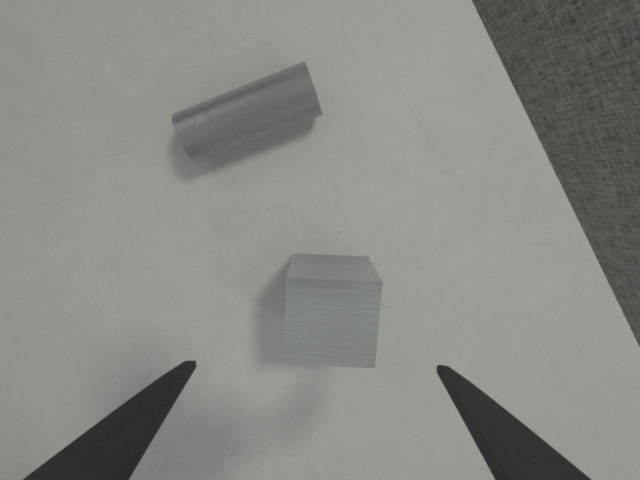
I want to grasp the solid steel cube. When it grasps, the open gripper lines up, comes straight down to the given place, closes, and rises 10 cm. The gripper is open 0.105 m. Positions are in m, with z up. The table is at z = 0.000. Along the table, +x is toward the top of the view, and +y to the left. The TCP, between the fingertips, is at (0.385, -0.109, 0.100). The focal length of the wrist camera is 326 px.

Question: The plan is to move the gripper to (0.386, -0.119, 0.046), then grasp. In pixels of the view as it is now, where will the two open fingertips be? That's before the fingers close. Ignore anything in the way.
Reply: (246, 309) and (422, 312)

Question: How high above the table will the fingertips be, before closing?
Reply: 0.046 m

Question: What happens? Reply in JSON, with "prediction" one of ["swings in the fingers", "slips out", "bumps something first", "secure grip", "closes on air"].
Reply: {"prediction": "secure grip"}
